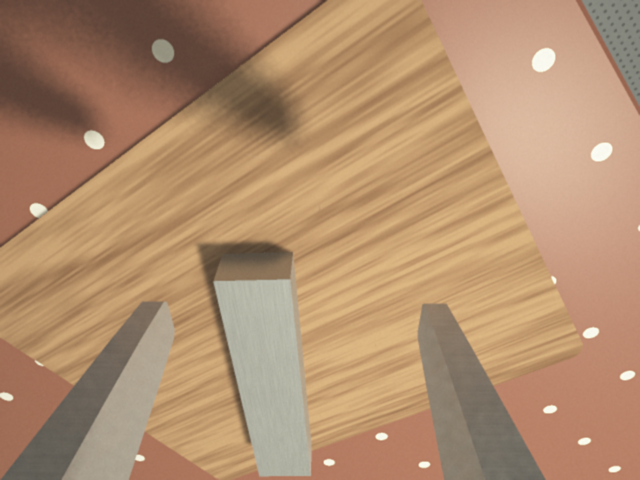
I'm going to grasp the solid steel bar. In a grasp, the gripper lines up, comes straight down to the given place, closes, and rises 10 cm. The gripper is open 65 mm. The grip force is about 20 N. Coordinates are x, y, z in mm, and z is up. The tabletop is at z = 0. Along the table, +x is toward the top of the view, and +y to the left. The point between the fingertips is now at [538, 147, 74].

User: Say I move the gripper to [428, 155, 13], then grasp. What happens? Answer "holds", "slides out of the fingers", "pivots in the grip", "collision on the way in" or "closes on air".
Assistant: holds
